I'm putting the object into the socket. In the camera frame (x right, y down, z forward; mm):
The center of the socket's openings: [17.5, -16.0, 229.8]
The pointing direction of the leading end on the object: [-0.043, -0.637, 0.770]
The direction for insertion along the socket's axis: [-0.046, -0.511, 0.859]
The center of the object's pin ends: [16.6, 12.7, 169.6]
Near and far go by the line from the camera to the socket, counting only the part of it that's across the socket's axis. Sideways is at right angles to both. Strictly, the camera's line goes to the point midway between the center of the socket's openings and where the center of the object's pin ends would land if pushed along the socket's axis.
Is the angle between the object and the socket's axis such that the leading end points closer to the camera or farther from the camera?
Closer
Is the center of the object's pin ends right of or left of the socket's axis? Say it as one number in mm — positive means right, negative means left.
-2.3
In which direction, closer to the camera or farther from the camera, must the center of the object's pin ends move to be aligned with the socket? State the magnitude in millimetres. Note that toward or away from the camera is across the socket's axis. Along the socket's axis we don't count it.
Farther, 6.9 mm
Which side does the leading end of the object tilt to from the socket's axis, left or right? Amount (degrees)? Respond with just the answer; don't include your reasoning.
Right, 2°
